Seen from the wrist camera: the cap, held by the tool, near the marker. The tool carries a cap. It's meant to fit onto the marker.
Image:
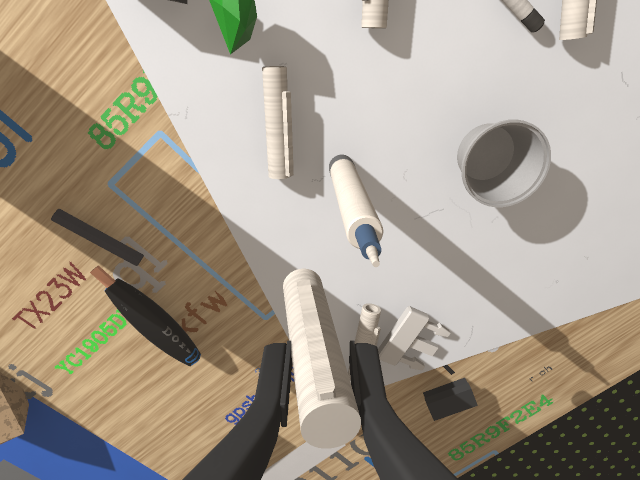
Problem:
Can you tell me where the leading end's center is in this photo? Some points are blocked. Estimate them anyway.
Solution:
(302, 285)
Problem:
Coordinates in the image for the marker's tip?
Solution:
(376, 264)
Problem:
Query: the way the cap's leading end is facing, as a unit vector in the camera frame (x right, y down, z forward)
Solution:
[-0.14, -0.41, 0.90]
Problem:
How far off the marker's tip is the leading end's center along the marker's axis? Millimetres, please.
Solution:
4 mm
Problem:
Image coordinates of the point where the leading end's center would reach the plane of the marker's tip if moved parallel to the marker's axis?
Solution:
(302, 279)
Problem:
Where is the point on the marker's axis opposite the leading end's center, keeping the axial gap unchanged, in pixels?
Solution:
(378, 269)
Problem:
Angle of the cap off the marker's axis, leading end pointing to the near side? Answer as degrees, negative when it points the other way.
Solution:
0.9
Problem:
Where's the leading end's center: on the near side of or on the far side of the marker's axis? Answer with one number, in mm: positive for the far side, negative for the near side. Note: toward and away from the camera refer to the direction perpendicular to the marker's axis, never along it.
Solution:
0
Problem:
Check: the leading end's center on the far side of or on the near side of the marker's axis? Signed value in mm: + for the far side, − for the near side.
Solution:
0
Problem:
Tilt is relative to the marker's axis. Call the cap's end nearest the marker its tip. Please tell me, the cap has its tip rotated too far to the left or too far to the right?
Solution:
Too far to the left.
